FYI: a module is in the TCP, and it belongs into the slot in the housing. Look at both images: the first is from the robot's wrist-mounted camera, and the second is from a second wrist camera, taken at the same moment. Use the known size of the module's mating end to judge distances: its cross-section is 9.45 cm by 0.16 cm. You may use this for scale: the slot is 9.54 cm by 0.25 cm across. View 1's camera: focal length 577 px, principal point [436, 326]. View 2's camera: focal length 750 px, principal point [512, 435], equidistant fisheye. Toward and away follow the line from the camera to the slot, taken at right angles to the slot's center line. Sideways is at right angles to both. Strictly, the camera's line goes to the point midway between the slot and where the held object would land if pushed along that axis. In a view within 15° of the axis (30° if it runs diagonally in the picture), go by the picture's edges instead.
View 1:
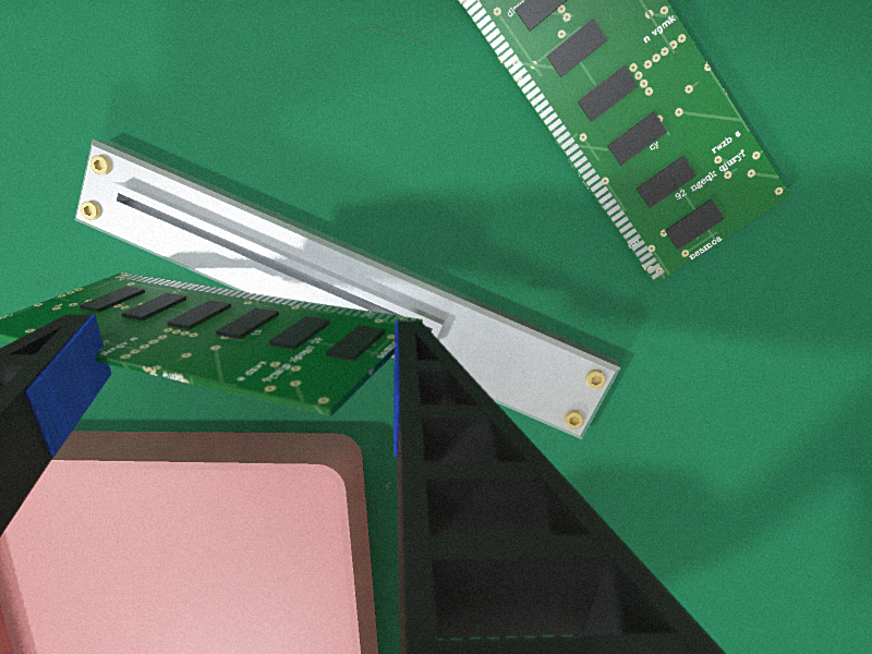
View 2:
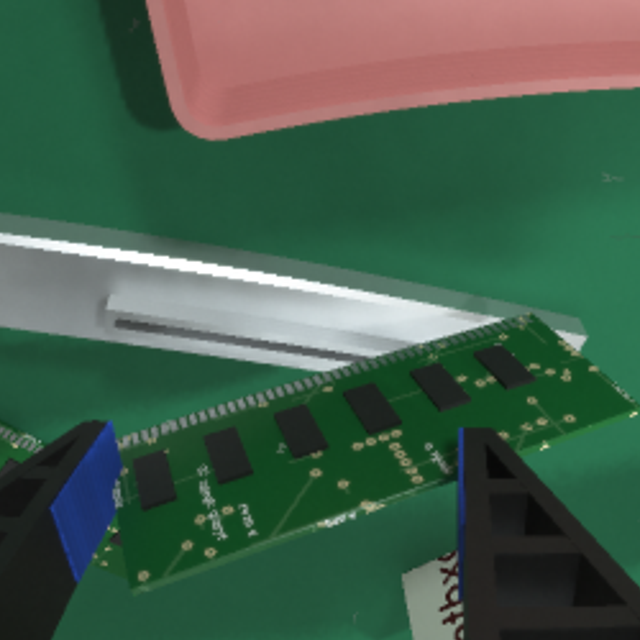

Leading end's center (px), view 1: [256, 295]
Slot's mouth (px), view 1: [274, 264]
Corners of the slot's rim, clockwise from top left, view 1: [123, 194], [427, 326], [424, 334], [121, 203]
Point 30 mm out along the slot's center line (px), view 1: [224, 285]
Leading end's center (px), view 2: [330, 373]
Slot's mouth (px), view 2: [328, 354]
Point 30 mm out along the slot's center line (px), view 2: [339, 457]
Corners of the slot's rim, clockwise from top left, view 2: [121, 319], [515, 380], [511, 388], [120, 328]
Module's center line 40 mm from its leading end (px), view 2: [407, 492]
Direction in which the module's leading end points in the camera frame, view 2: [-0.49, -0.55, 0.68]
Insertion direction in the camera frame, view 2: [-0.24, -0.73, 0.64]
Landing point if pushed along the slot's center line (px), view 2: [326, 333]
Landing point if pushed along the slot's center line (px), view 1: [274, 286]

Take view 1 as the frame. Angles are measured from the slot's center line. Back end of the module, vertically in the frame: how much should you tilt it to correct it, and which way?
2.1°, up

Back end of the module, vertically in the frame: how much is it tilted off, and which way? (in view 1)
2.1°, down

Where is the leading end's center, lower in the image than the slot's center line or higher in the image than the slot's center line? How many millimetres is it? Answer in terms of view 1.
Lower, 6 mm

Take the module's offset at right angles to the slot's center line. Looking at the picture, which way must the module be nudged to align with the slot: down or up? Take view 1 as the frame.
Up

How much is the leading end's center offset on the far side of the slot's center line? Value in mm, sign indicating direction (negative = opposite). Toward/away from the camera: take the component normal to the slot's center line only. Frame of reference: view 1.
3

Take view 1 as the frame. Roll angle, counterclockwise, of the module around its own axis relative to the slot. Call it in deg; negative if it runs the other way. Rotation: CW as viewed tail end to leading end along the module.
20.8

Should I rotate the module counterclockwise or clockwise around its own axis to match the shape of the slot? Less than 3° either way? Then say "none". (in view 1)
Clockwise

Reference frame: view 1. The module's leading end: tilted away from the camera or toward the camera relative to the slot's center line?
Toward

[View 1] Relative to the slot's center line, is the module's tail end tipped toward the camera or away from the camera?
Away

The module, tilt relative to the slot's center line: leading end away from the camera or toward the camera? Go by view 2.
Away

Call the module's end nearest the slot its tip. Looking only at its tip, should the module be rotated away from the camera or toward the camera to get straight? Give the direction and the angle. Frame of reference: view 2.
Toward the camera, 10.6°
